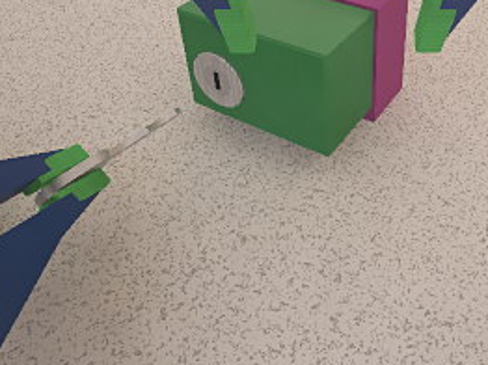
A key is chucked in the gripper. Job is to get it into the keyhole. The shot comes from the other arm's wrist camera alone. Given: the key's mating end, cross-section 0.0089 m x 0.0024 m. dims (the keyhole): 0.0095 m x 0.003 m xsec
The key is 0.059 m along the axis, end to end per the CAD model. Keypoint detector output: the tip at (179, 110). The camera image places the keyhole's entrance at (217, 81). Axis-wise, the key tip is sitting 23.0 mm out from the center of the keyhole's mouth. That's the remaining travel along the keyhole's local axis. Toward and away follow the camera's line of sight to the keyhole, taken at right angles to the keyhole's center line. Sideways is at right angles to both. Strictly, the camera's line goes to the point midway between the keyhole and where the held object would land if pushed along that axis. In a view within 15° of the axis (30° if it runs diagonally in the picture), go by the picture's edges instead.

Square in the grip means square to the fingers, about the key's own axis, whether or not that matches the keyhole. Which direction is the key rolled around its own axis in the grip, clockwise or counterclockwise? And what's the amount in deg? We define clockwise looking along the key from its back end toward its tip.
Can't tell exactly from this view: somewhere between 13.0° clockwise and 23.0° counterclockwise. I'd look again from closer, or from another side.
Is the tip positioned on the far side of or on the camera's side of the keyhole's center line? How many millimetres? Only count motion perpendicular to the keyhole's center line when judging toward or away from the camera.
0 mm
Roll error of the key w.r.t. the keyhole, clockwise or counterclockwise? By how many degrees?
Can't tell exactly from this view: probably between 56.0° clockwise and 20.0° clockwise. A closer look or another angle would help.
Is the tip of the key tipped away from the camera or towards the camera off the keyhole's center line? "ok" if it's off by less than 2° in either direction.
Towards
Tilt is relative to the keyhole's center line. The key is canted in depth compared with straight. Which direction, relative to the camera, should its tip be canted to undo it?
Away from the camera
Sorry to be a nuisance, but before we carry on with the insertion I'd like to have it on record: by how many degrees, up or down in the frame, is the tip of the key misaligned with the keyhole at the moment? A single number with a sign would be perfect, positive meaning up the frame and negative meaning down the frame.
-4.4°
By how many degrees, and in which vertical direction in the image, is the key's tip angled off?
4.4° down
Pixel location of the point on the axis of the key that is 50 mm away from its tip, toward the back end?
(63, 185)
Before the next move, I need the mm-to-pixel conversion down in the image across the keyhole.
2.3
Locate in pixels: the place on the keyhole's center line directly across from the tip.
(179, 110)
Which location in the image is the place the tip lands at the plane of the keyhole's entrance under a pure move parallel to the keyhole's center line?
(217, 81)
